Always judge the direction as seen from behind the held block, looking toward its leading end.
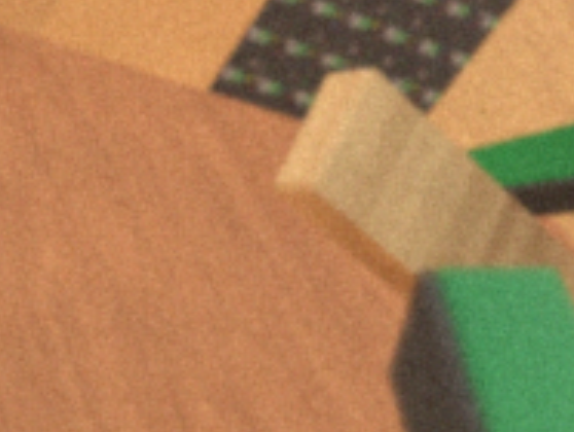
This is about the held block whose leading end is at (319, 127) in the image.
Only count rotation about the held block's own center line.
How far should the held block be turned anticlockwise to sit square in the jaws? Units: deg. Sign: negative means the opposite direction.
-5
